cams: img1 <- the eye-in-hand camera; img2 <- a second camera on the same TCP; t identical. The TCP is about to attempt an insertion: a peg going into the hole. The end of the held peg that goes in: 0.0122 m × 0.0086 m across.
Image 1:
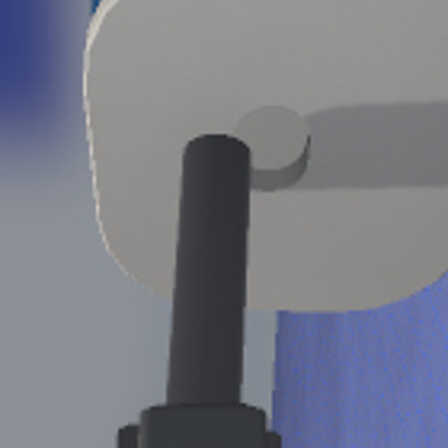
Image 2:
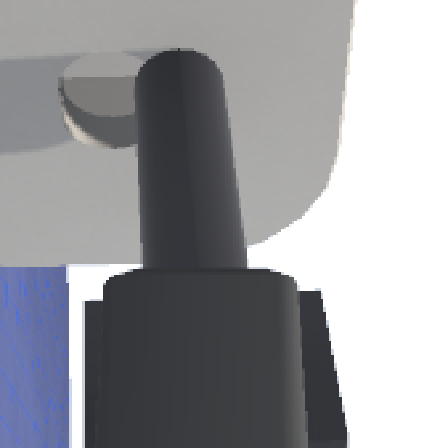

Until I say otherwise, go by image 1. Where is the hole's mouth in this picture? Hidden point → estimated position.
(270, 150)

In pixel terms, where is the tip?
(217, 164)

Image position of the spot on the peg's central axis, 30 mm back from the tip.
(205, 382)

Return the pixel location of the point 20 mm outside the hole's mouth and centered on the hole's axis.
(272, 263)

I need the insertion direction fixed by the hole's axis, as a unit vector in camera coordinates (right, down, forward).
[0.03, -0.82, 0.58]

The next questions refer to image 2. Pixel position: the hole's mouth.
(110, 101)

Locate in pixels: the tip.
(179, 105)

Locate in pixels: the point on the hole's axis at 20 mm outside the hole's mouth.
(110, 267)

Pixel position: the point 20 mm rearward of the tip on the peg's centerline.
(190, 230)

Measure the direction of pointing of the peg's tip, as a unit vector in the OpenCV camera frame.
[-0.05, -0.64, 0.76]

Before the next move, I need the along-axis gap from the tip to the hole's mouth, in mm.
1.7 mm

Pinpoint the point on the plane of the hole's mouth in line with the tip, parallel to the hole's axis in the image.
(179, 92)

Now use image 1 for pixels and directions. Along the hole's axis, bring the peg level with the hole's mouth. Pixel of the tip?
(217, 156)

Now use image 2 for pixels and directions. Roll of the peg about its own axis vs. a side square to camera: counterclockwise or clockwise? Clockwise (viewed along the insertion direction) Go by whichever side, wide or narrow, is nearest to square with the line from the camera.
clockwise

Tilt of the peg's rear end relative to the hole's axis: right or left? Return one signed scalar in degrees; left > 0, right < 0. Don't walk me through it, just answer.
-1

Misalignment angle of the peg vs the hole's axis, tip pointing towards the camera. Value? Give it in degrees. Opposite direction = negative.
-15

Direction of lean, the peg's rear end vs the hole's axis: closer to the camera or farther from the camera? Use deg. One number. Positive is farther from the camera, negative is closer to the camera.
-15

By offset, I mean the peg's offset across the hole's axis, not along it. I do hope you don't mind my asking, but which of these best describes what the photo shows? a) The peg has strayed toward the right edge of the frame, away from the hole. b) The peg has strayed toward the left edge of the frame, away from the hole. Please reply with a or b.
a

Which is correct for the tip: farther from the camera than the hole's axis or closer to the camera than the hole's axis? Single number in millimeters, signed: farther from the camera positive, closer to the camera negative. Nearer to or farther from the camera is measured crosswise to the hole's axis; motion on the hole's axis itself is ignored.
-1.1

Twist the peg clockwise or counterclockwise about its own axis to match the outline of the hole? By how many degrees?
0 degrees

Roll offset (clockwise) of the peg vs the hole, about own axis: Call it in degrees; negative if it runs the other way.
0
